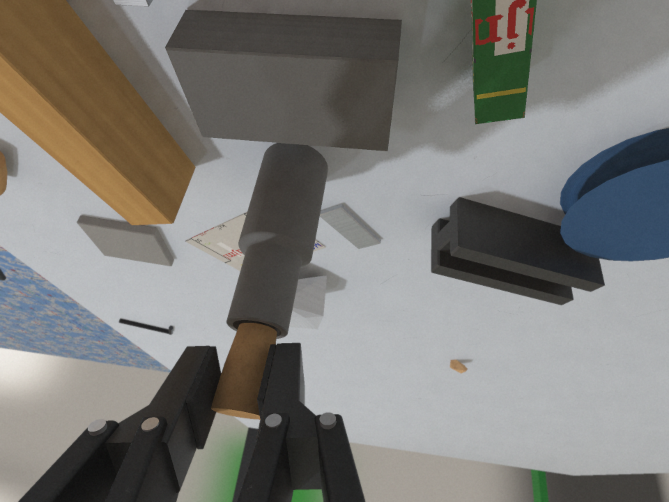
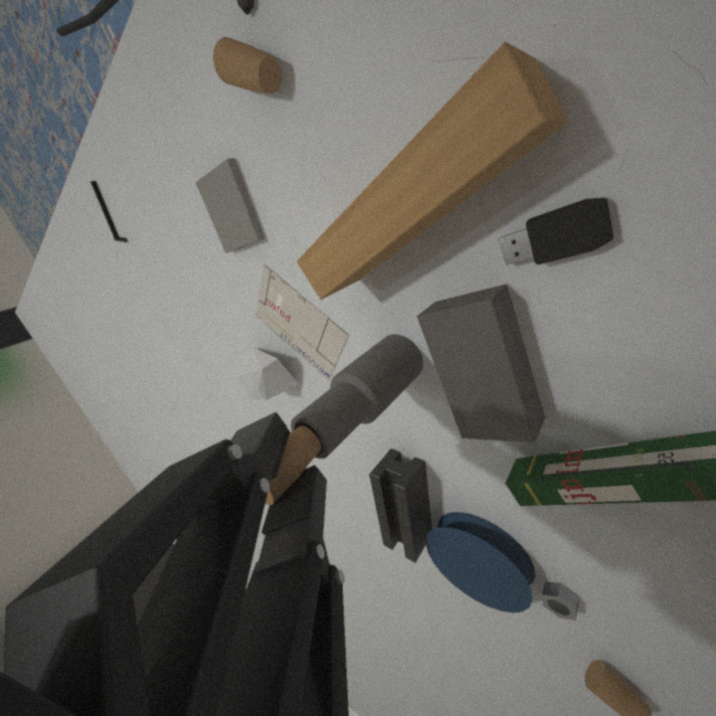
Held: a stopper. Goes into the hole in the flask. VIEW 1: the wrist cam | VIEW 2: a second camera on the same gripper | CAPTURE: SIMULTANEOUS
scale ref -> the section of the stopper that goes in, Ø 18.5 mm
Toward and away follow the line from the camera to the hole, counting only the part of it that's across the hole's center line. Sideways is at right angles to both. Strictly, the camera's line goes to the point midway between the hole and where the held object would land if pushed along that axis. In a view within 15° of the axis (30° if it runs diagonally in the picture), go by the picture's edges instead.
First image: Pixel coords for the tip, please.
[258, 329]
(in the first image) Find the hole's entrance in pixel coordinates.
[257, 329]
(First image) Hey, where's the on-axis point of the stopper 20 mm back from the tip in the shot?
[245, 381]
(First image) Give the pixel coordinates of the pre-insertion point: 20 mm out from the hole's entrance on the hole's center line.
[244, 380]
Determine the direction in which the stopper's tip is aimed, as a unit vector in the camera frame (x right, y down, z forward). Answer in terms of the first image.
[0.13, -0.86, 0.49]
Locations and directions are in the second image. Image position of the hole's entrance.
[308, 438]
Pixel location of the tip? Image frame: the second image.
[308, 439]
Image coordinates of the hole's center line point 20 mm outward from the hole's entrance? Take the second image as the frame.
[277, 466]
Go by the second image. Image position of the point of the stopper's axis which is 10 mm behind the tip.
[293, 452]
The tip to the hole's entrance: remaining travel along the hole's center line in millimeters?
0.2 mm
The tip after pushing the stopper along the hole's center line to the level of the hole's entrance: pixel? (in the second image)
[309, 439]
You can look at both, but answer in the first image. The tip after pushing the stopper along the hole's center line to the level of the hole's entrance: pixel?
[258, 329]
